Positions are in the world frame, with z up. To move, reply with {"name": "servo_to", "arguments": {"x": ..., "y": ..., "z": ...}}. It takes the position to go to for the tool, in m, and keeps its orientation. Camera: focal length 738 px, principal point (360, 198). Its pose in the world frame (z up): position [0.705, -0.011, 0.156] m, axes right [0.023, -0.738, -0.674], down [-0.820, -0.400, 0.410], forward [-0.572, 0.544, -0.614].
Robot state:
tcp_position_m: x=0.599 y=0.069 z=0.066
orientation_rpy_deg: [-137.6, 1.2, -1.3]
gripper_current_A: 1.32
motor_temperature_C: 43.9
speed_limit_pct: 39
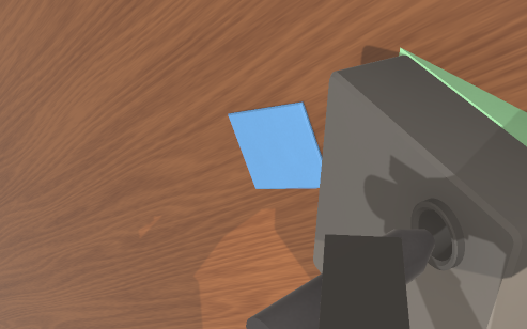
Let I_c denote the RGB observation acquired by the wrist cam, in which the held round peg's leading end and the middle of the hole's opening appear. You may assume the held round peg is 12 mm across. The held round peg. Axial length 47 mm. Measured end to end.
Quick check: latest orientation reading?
[-137.6, 1.2, -1.3]
